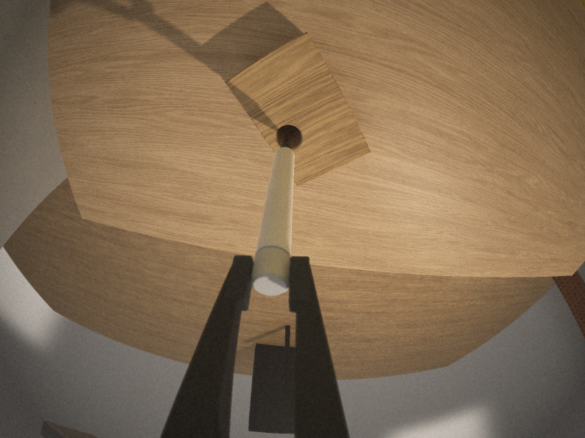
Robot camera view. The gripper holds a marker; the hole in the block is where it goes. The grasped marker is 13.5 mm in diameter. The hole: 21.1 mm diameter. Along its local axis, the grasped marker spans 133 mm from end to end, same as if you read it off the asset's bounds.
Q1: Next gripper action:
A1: It's lined up and straight, so guide it straight in.
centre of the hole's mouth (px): [288, 137]
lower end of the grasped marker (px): [286, 140]
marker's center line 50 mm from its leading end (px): [282, 169]
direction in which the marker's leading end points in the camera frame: [0.00, -0.61, 0.79]
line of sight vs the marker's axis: 21°
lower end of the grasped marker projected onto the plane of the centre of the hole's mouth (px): [287, 137]
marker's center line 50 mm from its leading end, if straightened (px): [282, 169]
